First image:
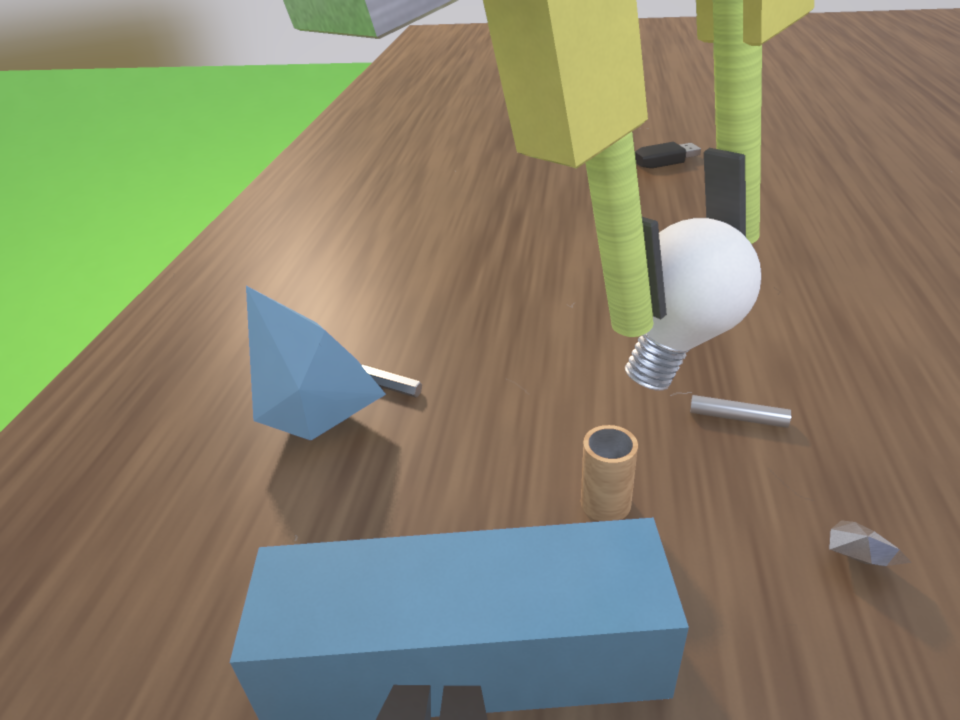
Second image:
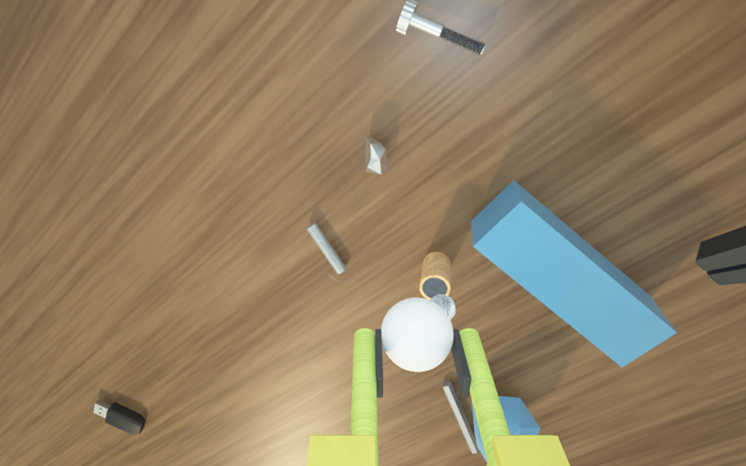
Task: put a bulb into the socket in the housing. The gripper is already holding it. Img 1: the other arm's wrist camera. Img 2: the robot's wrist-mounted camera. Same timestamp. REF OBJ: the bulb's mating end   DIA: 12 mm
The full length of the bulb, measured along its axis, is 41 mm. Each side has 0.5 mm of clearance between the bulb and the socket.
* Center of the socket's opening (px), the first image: (610, 443)
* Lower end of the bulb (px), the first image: (646, 377)
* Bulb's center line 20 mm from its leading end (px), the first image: (681, 308)
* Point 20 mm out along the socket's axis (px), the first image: (614, 390)
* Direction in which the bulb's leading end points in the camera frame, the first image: [-0.30, 0.82, 0.48]
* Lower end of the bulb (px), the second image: (443, 306)
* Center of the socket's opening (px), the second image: (434, 288)
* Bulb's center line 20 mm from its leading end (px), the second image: (424, 325)
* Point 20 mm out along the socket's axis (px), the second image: (432, 310)
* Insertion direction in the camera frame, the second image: [0.18, -0.41, 0.89]
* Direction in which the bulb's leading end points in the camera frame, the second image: [0.50, -0.23, 0.83]
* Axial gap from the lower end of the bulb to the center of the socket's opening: 34.4 mm
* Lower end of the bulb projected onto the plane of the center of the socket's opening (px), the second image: (445, 267)
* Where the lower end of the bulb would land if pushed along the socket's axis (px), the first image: (635, 474)

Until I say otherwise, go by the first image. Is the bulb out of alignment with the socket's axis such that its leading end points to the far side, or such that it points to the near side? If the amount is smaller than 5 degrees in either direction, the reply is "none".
Near side

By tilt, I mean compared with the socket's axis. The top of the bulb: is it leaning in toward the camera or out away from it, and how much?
Out away from the camera, 11 degrees

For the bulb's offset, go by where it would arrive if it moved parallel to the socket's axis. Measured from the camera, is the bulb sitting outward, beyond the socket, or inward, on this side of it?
Inward

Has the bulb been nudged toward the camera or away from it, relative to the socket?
Toward it

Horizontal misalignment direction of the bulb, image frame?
right

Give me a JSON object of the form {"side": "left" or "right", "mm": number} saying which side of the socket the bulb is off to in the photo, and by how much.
{"side": "right", "mm": 7.7}

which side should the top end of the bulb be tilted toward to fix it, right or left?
left

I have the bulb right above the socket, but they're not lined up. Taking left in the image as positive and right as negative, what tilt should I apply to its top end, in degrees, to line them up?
18°

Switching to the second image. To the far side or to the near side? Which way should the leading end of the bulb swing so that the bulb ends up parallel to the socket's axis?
Near side

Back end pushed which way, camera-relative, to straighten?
Away from the camera.
